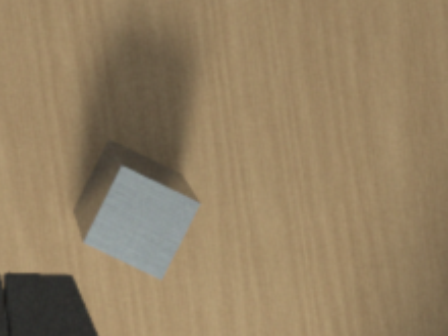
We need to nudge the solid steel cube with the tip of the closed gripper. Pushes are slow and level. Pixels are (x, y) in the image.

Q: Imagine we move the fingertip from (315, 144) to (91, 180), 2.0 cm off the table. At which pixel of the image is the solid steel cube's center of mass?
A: (134, 207)

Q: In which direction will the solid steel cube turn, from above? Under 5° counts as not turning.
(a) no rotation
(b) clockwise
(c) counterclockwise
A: c
